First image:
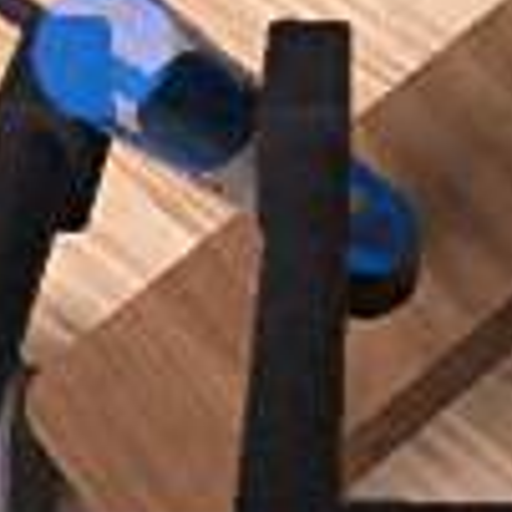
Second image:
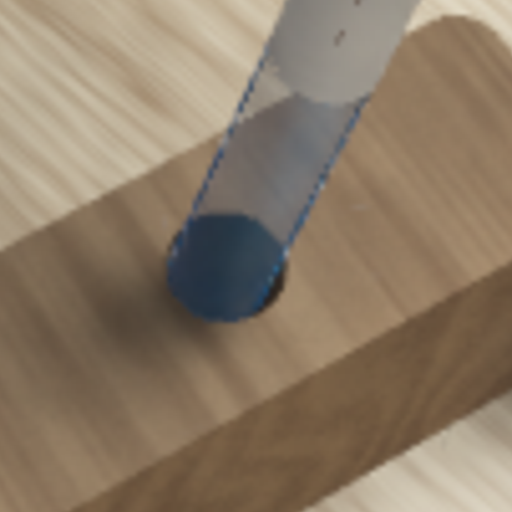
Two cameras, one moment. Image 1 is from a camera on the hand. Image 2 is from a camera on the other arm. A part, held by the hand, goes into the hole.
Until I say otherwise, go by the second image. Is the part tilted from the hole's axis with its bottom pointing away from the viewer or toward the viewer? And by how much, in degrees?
toward, 5°

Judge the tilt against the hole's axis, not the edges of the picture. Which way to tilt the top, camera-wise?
Toward the camera.

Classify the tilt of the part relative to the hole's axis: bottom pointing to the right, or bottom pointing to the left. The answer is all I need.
left

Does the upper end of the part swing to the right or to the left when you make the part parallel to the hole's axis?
left

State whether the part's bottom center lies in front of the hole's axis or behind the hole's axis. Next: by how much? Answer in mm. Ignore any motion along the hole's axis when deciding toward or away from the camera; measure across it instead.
in front, 4 mm

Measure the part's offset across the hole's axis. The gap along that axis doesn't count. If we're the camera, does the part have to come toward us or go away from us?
away from us

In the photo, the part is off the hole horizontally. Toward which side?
The left side

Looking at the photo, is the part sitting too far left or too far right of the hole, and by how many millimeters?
Too far left, 1 mm
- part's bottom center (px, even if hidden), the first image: x=373, y=230
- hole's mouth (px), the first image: x=366, y=264
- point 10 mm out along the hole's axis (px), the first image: x=361, y=246
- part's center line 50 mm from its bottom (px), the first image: x=255, y=150
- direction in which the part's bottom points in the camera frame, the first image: [0.22, 0.26, 0.94]
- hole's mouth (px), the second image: x=226, y=265
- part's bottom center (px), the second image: x=214, y=282
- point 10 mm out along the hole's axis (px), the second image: x=231, y=223
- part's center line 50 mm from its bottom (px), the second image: x=340, y=23
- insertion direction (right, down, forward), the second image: [0.01, 0.52, 0.85]
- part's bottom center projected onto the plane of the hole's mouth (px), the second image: x=212, y=293
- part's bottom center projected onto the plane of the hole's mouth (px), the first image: x=374, y=236
